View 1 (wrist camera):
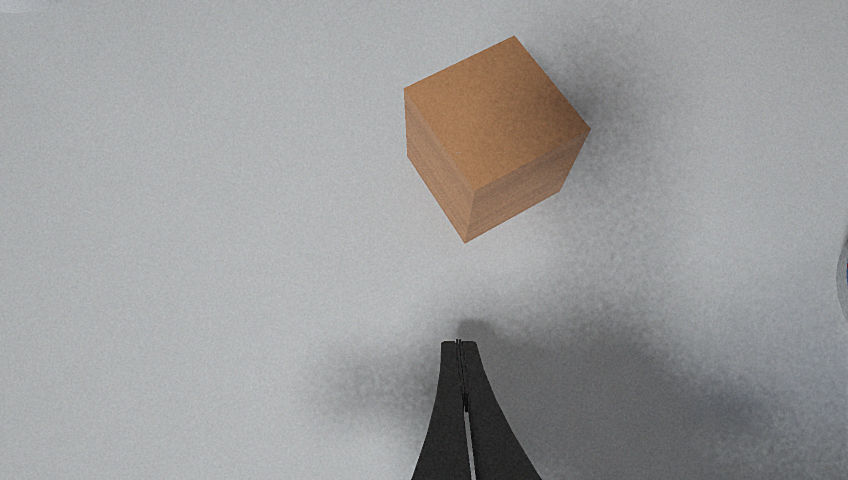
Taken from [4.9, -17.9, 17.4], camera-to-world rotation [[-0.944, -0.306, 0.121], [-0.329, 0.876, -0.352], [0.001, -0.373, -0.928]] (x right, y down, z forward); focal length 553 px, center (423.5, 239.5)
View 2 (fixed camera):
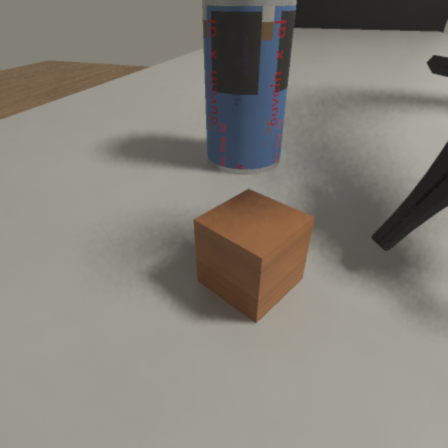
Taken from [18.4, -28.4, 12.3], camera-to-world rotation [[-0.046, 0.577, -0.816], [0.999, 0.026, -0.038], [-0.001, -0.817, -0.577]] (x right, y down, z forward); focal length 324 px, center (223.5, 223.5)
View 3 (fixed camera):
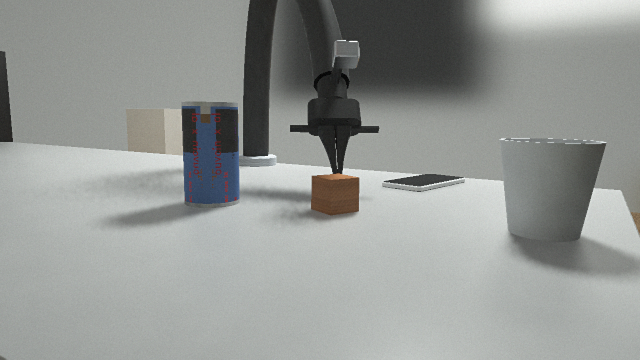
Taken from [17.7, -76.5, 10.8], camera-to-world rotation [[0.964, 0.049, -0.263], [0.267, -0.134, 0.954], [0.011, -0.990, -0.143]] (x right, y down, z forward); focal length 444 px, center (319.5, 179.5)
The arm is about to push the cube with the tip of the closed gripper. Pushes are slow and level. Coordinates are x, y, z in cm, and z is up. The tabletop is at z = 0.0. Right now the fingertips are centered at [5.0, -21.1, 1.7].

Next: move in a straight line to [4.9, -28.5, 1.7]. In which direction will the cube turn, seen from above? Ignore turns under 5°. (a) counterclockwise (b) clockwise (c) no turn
a

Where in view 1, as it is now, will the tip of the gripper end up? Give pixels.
[529, 135]

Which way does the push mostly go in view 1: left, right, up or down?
up

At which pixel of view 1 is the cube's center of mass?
[488, 144]
